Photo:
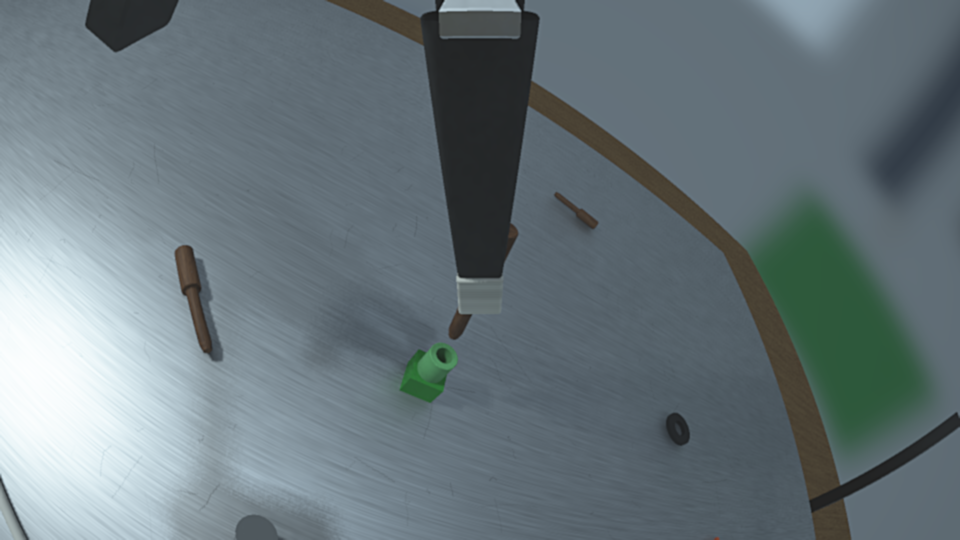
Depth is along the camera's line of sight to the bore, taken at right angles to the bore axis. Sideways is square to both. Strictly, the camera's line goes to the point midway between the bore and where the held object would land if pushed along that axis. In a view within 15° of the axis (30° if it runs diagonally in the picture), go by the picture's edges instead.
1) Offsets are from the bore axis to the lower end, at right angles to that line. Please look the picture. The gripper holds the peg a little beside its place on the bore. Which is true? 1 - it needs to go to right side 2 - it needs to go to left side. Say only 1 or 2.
1

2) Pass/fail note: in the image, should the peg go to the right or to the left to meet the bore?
To the right

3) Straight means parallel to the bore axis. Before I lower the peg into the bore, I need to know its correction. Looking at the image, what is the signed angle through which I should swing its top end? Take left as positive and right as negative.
-11.6°
